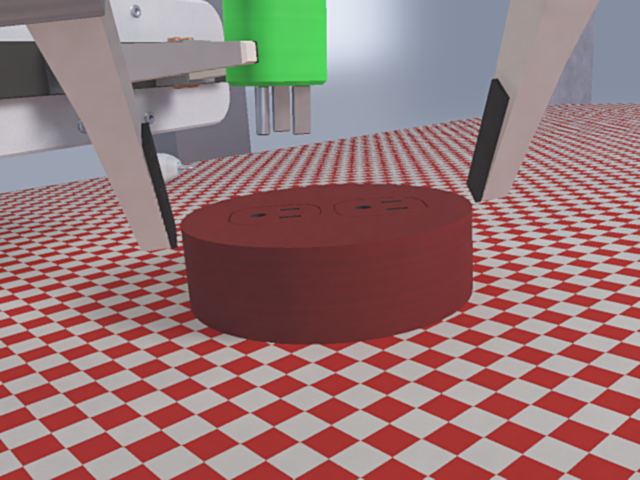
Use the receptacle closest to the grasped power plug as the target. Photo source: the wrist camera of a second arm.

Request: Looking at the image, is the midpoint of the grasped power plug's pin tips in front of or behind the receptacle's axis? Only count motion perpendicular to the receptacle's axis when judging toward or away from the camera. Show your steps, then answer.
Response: Tip at (278,133), receptacle at (275,214)
Gap along the axis ≈ 27.9 mm
Pushed straight in, it lands at (285,215)
Its miss has a component of 2.1 px toward the viewer
Scale that way ≈ 0.6 px/mm
Offset = 2.1 / 0.6 = 3.5 mm
Final answer: in front
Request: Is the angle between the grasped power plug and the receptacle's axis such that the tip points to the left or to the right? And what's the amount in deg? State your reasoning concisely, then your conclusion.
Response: Tip at (278,133)
30 mm back along its center line: (276,39)
If it were straight, that would be at (271,39)
The difference has a component of 5.0 px to the right
At about 3.11 px/mm, that's 5.0 / 3.11 = 1.6 mm
Its tail end leans asin(1.6 / 30) = 3° that way, so its tip points to the left
Final answer: 3° left
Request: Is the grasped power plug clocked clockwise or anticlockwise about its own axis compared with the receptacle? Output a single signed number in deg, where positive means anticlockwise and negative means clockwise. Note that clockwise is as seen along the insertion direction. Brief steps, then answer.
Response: Across its tip, its midline runs from (257,135) to (299,132)
Matched to the receptacle, that would run from (254,134) to (303,133)
So it's rolled about 31° anticlockwise
Final answer: +31
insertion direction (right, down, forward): [0.06, 0.96, 0.26]
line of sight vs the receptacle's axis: 78°
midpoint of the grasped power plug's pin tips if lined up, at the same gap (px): (268,133)
